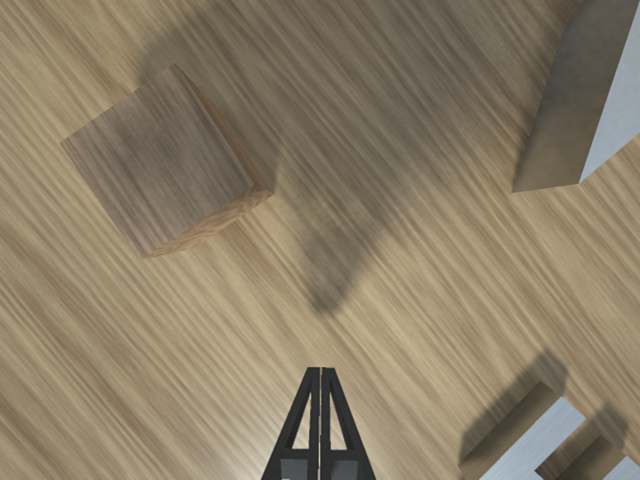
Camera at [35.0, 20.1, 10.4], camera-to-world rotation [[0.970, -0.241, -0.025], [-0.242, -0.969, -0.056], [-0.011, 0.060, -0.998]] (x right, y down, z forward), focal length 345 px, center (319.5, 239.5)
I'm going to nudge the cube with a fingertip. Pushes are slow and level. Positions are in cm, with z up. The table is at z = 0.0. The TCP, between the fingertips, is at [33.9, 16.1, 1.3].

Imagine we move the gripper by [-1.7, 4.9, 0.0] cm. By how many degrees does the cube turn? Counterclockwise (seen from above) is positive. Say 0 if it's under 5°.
0

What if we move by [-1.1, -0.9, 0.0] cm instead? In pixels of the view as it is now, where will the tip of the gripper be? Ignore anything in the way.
[288, 411]

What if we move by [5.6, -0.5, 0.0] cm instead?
[527, 340]

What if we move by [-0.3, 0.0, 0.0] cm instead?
[311, 374]
